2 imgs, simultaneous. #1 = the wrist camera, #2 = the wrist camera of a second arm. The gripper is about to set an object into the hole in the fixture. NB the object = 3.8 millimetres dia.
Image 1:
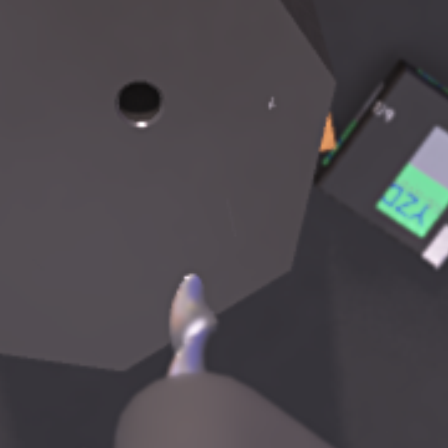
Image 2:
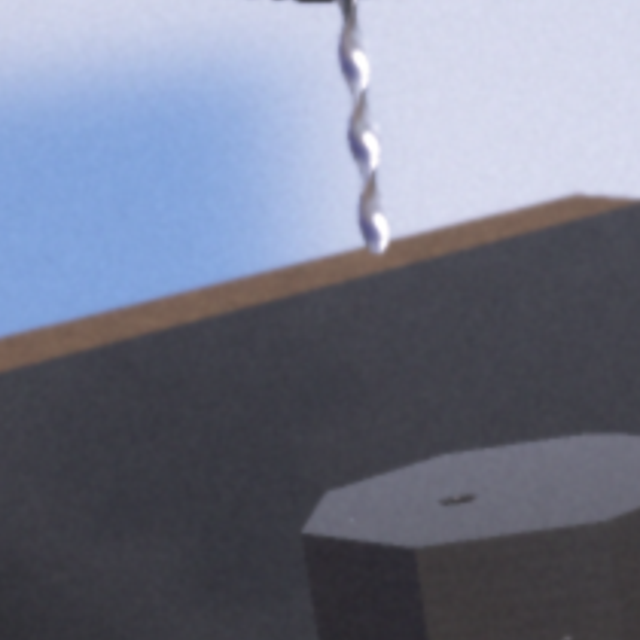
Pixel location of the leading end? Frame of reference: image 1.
(194, 294)
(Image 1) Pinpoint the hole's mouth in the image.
(139, 104)
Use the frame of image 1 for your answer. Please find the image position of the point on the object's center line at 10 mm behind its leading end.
(192, 365)
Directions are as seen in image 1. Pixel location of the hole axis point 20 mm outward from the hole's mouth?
(138, 193)
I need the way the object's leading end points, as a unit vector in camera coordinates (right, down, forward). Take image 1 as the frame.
[-0.02, -0.46, 0.89]
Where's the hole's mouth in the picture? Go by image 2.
(457, 499)
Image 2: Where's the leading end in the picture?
(377, 252)
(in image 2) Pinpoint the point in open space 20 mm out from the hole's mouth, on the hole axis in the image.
(431, 334)
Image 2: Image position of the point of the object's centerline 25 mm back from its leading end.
(352, 41)
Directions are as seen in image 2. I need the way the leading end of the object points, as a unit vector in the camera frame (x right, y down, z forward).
[0.11, 0.99, 0.07]
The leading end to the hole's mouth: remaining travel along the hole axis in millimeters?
30.3 mm
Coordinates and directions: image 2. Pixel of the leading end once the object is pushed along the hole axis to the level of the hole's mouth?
(416, 499)
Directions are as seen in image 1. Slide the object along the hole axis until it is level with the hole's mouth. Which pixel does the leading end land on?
(187, 141)
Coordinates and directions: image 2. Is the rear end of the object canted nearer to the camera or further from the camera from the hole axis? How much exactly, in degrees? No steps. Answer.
Further, 3°
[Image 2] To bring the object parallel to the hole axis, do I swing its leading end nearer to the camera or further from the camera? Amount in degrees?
Further, 3°
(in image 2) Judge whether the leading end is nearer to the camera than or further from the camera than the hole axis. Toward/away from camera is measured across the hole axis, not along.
Further
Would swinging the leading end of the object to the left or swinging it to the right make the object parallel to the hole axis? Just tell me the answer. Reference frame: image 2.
Right
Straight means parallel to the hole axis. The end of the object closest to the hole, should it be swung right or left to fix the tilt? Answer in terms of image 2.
It should be swung right.
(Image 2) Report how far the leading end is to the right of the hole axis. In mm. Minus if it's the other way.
-4.8
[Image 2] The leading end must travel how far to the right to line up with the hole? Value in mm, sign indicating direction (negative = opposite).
4.8
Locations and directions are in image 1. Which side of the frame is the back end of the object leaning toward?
Left
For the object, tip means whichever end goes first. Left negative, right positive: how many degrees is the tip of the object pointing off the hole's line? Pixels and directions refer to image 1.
2°
